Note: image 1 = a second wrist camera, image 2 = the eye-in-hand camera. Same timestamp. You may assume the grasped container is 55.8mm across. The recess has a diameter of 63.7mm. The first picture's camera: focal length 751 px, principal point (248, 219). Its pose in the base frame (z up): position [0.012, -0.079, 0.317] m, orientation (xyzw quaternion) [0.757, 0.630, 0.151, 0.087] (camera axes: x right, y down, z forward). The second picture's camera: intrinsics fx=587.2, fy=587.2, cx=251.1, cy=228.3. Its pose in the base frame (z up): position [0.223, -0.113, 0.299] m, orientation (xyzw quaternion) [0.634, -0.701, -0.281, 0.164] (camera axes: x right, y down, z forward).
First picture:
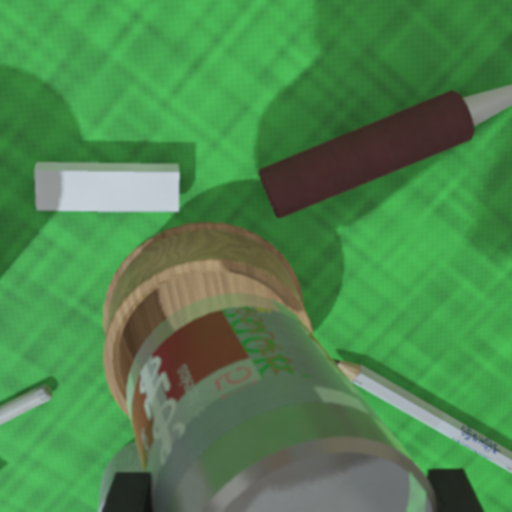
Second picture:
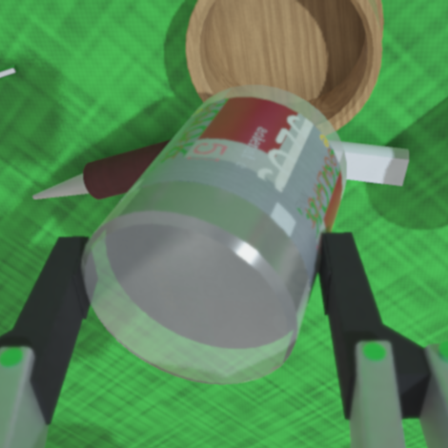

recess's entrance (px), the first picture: (210, 357)
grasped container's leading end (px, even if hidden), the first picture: (224, 380)
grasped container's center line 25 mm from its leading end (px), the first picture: (248, 430)
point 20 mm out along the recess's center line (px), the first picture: (215, 388)
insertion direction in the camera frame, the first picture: [-0.12, -0.32, 0.94]
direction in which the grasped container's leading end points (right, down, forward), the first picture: [-0.28, -0.31, 0.91]
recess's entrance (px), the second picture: (281, 58)
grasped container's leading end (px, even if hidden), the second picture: (264, 161)
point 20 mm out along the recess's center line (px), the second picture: (276, 79)
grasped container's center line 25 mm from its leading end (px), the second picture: (242, 202)
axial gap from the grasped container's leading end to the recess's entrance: 46 mm
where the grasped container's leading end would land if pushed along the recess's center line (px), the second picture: (277, 102)
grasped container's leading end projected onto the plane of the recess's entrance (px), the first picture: (212, 310)
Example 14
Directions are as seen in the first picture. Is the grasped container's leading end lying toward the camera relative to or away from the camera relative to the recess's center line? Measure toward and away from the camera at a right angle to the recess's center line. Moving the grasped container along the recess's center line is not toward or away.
toward
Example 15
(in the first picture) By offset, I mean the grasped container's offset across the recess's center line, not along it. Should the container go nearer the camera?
No
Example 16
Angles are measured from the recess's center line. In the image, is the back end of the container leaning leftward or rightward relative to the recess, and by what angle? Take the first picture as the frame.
Rightward, 9°
